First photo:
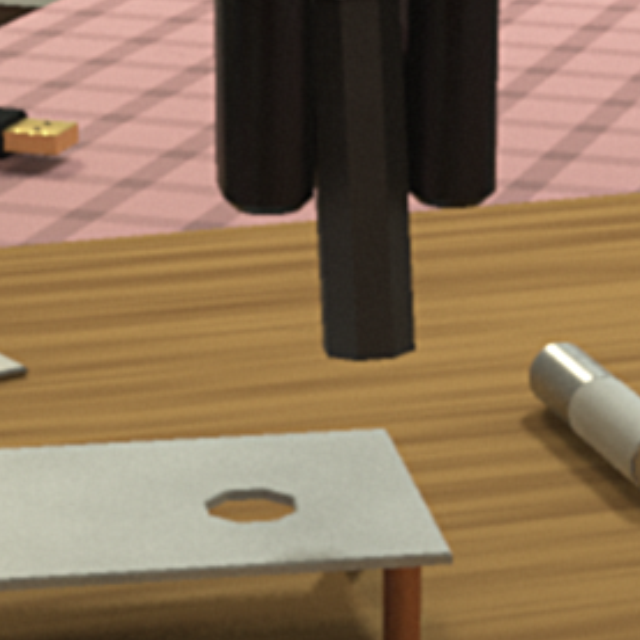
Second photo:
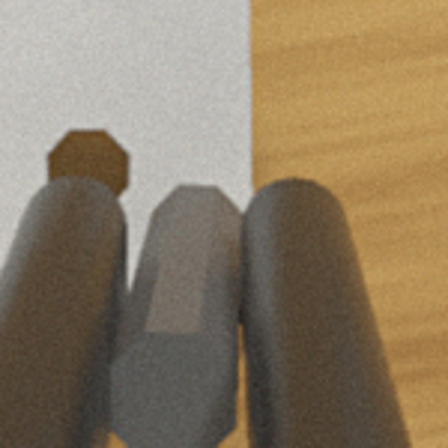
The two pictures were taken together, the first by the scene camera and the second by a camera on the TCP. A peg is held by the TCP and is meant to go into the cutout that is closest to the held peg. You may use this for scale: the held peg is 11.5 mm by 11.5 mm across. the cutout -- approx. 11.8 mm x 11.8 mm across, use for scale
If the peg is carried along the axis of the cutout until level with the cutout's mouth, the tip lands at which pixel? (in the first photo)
[368, 499]

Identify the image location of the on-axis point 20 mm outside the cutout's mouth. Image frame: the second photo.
[72, 226]

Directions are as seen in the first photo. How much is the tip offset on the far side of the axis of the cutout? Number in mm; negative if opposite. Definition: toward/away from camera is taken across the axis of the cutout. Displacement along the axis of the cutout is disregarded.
2.0

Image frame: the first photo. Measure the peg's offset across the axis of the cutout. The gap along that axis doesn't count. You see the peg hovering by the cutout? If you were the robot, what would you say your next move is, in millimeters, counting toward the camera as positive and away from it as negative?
+2.0 mm

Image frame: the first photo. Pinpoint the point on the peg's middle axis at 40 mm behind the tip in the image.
[354, 44]

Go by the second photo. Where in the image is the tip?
[197, 231]

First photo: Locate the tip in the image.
[369, 349]

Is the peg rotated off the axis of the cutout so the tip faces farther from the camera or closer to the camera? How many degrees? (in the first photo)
closer, 3.6 degrees

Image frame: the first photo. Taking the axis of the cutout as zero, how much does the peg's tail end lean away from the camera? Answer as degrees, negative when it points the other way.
3.6

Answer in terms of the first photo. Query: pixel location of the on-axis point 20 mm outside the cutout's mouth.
[249, 360]

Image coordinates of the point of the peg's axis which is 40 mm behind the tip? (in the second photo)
[176, 365]

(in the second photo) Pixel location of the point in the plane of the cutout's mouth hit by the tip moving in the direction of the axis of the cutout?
[199, 174]

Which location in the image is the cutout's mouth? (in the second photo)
[87, 172]

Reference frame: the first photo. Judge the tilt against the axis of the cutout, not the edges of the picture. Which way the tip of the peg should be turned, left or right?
It should be turned to the left.

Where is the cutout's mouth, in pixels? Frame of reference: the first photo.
[251, 505]
